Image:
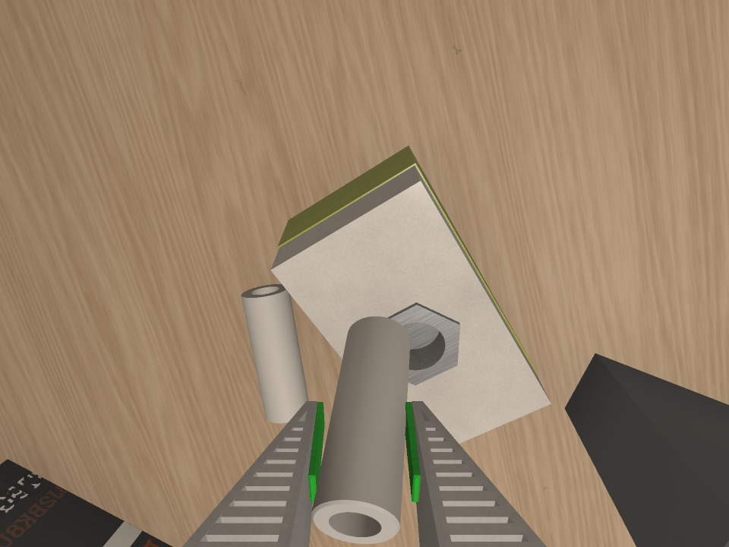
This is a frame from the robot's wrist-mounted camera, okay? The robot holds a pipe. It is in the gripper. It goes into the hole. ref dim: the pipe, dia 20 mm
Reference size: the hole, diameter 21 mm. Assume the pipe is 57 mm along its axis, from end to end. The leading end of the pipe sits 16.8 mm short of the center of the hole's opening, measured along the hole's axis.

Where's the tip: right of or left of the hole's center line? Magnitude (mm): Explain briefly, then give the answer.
Tip at (378, 339), hole at (416, 347)
Gap along the axis ≈ 16.8 mm
Pushed straight in, it lands at (377, 311)
Its miss has a component of 34.7 px left
Scale that way ≈ 2.82 px/mm
Offset = 34.7 / 2.82 = 12.3 mm
Answer: left, 12.3 mm
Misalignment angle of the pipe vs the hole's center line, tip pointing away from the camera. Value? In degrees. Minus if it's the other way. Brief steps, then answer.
If it were straight, the pipe would be seen about 35° from end-on
It's seen about 46° from end-on
Its rear end leans 46 - 35 = 11° away from the camera, so its tip points towards the camera
Answer: -11
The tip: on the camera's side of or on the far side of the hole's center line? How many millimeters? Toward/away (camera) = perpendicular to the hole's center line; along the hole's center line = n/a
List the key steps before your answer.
Tip at (378, 339), hole at (416, 347)
Gap along the axis ≈ 16.8 mm
Pushed straight in, it lands at (377, 311)
Its miss has a component of 39.3 px towards the camera
Scale that way ≈ 2.36 px/mm
Offset = 39.3 / 2.36 = 16.7 mm
Answer: camera's side, 16.7 mm
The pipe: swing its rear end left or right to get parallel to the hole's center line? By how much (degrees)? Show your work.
Tip at (378, 339)
50 mm back along its center line: (358, 494)
If it were straight, that would be at (384, 469)
The difference has a component of 30.4 px left
At about 4.38 px/mm, that's 30.4 / 4.38 = 6.9 mm
Its rear end leans asin(6.9 / 50) = 8° that way, so its tip points right
Answer: right, 8°
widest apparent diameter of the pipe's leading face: 63 px
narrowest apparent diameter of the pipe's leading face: 44 px
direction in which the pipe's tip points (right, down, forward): [0.12, -0.62, 0.78]
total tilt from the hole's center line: 13°
